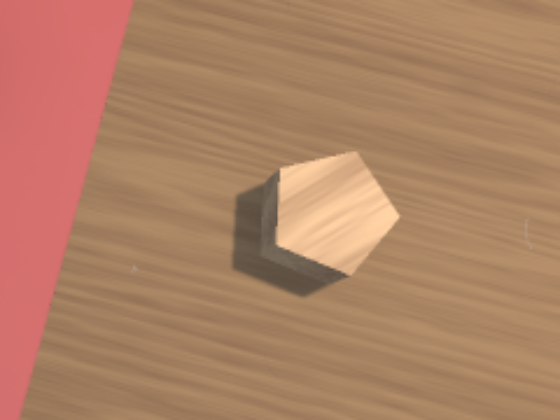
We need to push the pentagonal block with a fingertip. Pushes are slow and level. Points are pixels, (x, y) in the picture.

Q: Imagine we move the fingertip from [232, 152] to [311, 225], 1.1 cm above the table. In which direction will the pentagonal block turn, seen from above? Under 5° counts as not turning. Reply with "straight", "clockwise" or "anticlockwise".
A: anticlockwise
